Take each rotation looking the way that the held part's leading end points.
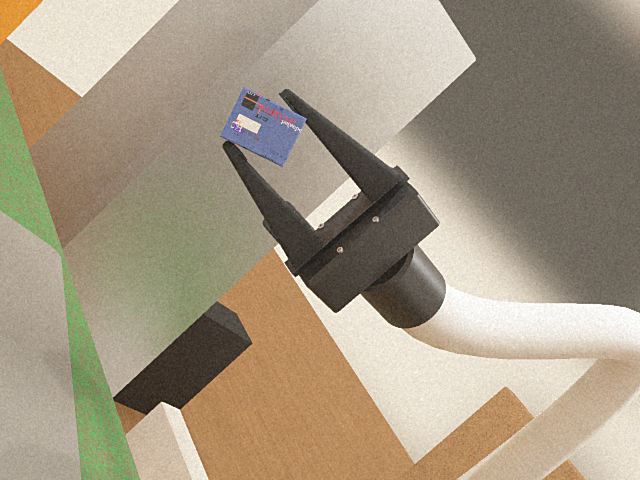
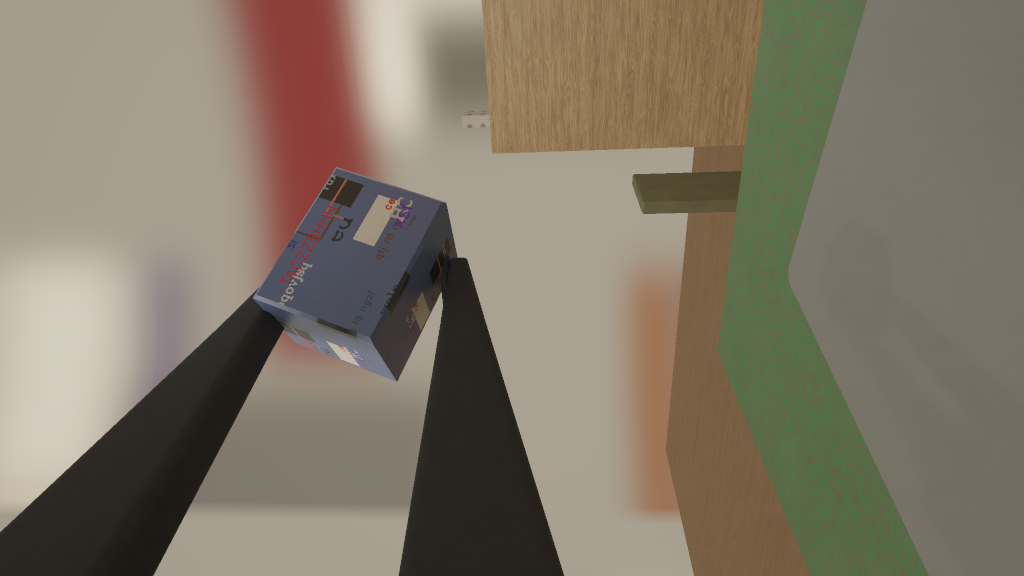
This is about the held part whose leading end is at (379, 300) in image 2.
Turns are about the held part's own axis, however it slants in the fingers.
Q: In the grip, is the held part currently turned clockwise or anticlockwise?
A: Clockwise
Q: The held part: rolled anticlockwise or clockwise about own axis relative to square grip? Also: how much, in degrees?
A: Clockwise, 23 degrees
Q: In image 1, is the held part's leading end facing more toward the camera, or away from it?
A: Toward
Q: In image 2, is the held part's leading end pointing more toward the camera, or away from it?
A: Away
